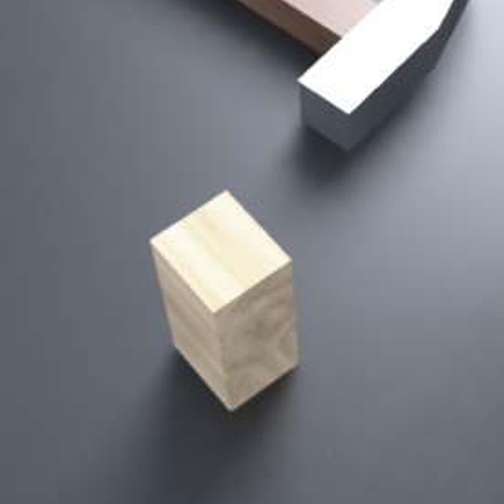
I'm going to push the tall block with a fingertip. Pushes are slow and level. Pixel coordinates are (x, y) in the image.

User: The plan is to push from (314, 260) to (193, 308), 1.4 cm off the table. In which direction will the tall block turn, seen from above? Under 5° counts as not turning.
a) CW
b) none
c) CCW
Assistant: c
